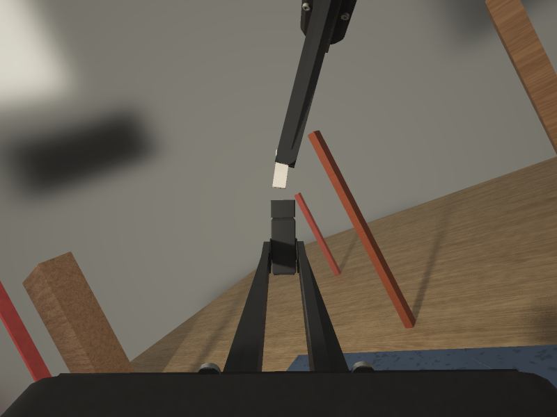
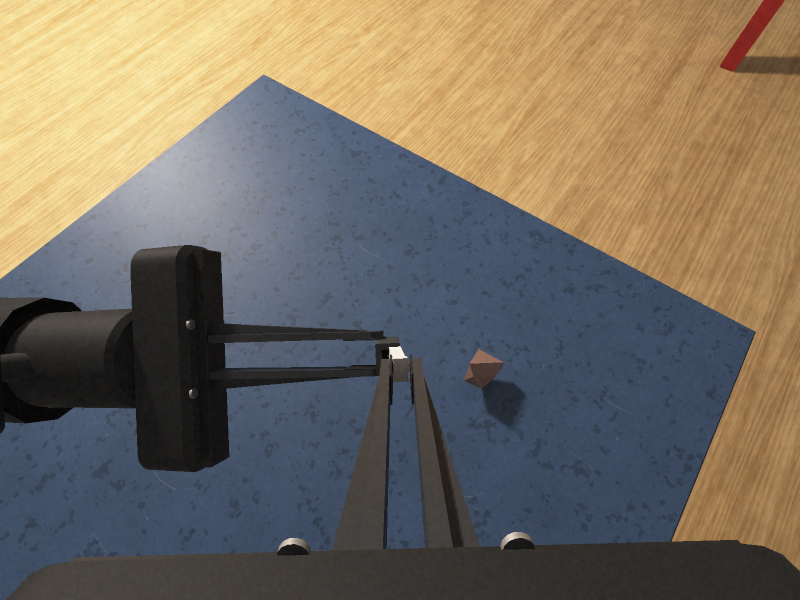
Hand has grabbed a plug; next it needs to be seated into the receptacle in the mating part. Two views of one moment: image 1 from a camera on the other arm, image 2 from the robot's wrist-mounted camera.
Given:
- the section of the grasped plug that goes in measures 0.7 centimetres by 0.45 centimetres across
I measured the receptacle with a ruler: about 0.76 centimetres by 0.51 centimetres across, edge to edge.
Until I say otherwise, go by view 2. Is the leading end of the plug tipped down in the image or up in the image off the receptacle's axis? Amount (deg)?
9° up
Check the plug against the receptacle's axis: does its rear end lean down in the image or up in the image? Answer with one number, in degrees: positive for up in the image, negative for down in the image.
-9
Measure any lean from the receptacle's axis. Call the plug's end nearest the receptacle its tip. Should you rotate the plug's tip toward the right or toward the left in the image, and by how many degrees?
Toward the right, 5°
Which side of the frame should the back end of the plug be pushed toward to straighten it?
Left
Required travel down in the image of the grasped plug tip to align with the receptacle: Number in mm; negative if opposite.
2
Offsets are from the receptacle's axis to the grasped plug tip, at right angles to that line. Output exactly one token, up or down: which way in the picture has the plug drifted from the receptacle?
up
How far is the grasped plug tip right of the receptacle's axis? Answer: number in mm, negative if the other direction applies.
3
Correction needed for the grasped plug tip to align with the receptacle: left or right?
Left
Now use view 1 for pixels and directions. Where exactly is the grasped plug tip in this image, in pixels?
[278, 187]
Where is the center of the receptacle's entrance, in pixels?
[282, 200]
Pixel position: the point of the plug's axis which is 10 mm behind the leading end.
[281, 169]
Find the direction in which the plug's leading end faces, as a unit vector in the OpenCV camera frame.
[-0.14, 0.99, -0.06]
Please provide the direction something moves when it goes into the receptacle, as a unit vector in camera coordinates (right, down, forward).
[0.02, 1.00, 0.02]
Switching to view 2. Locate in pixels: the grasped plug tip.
[395, 355]
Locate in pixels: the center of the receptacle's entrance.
[388, 358]
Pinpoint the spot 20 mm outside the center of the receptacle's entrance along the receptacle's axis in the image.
[387, 365]
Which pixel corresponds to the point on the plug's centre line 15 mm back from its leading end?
[399, 366]
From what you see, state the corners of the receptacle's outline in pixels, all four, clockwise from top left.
[381, 349], [393, 349], [394, 367], [382, 368]
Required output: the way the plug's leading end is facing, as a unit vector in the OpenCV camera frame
[-0.11, -0.14, 0.98]
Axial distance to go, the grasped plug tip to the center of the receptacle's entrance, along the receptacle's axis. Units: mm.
7 mm
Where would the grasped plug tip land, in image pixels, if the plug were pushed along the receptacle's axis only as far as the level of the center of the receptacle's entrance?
[394, 353]
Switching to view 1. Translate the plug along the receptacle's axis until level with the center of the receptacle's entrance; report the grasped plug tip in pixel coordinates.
[279, 200]
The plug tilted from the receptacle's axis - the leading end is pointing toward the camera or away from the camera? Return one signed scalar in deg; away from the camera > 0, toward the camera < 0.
-5
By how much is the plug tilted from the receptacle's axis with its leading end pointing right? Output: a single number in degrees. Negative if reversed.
-9
